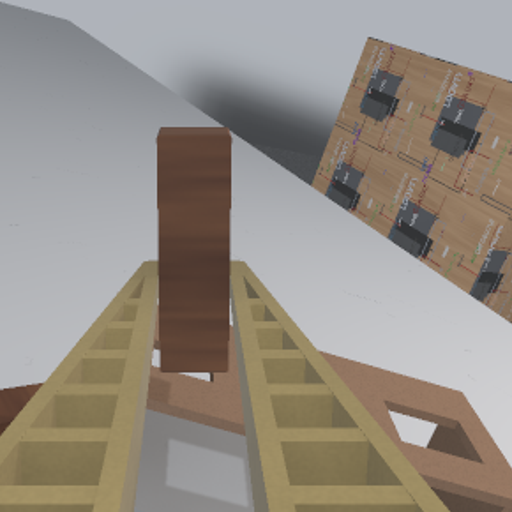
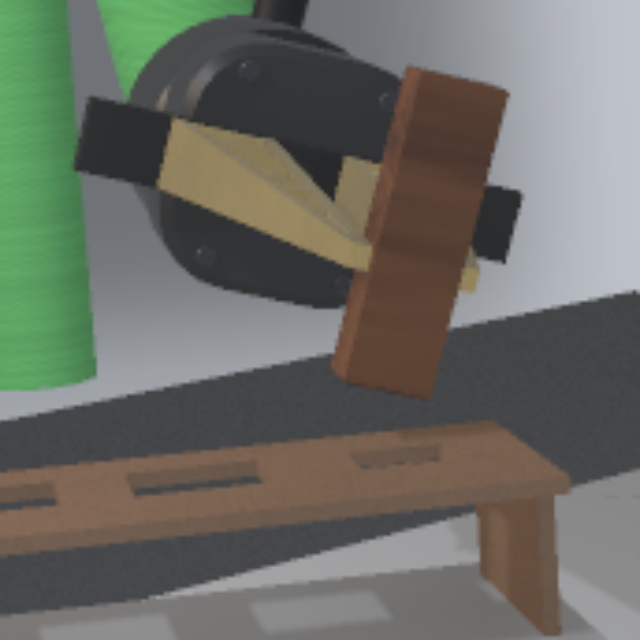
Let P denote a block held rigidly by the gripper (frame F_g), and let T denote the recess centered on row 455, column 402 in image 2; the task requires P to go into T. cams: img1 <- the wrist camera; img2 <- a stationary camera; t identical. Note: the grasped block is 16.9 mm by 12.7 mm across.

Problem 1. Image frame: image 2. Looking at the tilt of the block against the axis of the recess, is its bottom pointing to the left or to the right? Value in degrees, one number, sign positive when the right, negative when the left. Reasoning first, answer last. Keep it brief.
Bottom at [379, 384]
50 mm back along its center line: [445, 126]
If it were straight, that would be at [361, 120]
The difference has a component of 82.8 px to the right
At about 5.45 px/mm, that's 82.8 / 5.45 = 15.2 mm
Its upper end leans asin(15.2 / 50) = 18° that way, so its bottom points to the left
Answer: -18
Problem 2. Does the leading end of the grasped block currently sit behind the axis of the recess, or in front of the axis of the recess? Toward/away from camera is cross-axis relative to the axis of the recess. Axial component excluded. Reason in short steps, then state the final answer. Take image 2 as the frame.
Image 2: bottom at [379, 384], recess at [402, 455]
Image 1: bottom at [194, 360], recess at [183, 360]
Let g be the gap along the axis, d the offset away from image 2's camera, and s the offset to the right in image 2
s ≈ -3.4 mm
In image 2 it looks 13.6 mm out along the axis: 0.97 g + 0.22 d = 13.6
In image 1 it looks 1.0 mm out along the axis: 0.86 g - 0.51 d + 0.02 s = 1.0
Solving: g = 10.5 mm, d = 15.6 mm
Answer: behind
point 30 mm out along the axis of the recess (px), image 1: [216, 267]
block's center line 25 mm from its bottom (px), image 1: [194, 268]
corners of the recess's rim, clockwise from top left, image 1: [154, 339], [212, 355], [213, 382], [151, 365]
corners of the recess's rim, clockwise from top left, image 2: [347, 453], [440, 443], [459, 458], [362, 468]
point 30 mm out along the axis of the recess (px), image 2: [392, 293]
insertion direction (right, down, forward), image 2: [0.08, 0.98, 0.17]
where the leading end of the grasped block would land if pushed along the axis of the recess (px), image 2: [382, 438]
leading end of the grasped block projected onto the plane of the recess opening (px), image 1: [182, 393]
